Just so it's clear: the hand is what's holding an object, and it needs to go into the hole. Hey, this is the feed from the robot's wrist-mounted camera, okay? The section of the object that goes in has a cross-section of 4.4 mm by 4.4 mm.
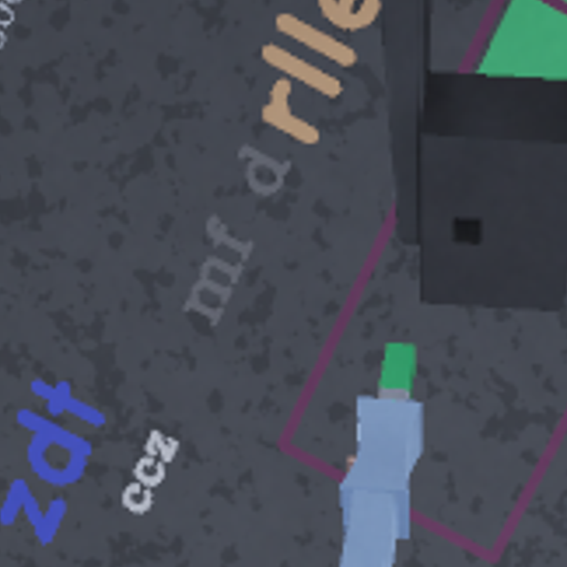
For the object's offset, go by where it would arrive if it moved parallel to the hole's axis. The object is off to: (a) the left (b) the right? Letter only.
a
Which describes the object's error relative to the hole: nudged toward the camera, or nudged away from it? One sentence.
It's nudged away from the camera.
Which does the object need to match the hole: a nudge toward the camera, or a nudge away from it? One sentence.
It needs a nudge toward the camera.
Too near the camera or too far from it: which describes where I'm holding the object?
Too far from it.
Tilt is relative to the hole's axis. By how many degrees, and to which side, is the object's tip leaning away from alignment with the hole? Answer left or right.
1.6 degrees, right
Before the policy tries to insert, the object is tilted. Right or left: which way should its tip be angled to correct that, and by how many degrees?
Left, 1.6 degrees
